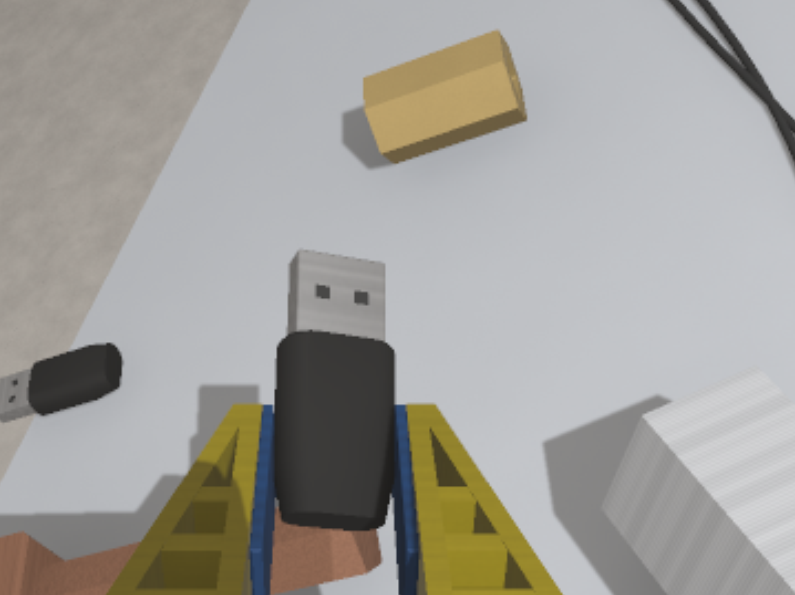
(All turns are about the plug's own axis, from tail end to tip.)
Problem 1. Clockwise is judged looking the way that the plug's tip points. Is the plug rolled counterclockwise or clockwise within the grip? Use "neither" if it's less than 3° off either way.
Clockwise
